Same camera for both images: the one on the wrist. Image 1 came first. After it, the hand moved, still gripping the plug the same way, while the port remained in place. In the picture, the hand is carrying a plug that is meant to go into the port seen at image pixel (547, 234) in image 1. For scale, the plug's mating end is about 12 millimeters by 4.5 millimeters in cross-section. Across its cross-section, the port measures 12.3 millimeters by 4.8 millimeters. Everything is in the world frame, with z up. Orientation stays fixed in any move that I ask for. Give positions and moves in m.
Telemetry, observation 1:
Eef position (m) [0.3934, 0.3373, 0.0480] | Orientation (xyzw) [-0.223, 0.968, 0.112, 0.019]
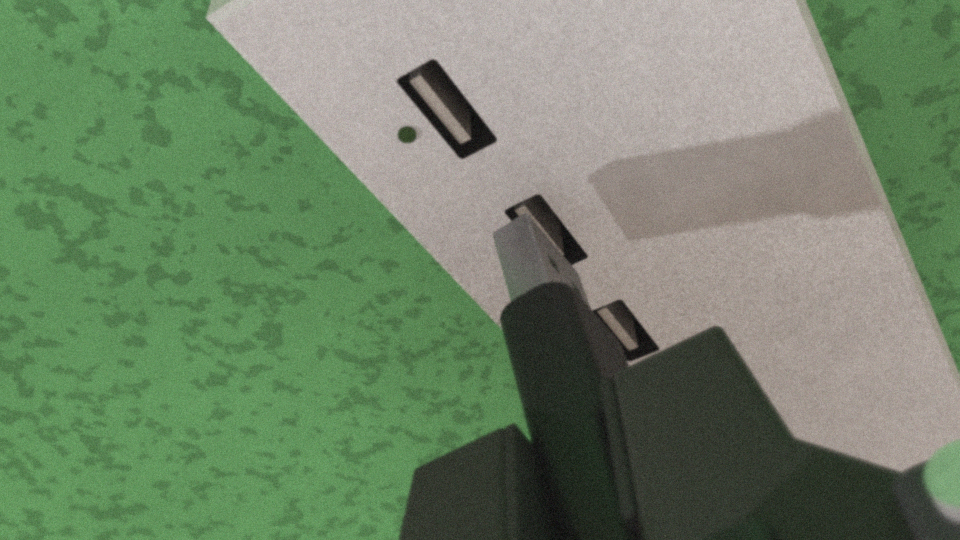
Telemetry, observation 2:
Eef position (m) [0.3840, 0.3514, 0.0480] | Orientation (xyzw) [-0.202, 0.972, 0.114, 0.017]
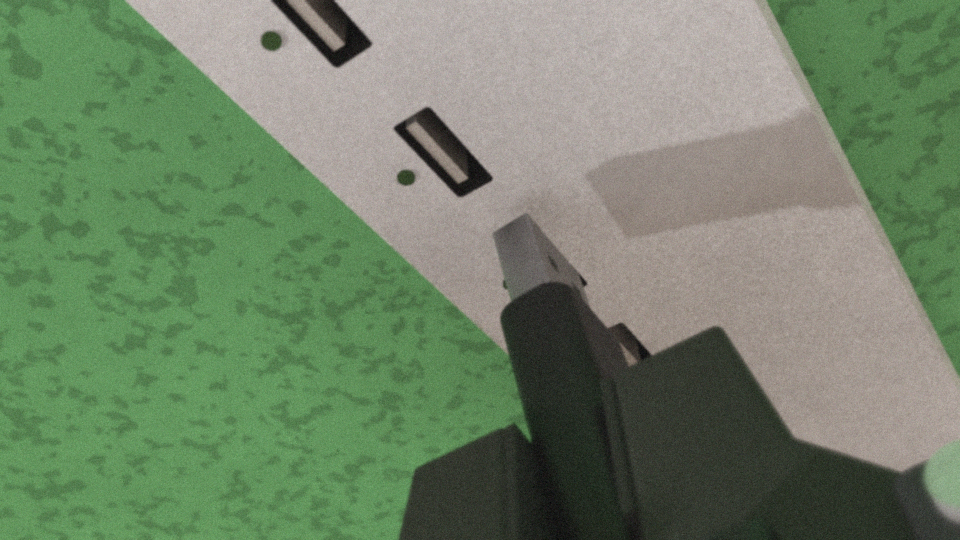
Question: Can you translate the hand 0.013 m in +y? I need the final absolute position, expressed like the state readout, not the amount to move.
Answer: [0.3840, 0.3644, 0.0480]
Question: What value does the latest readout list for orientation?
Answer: [-0.202, 0.972, 0.114, 0.017]
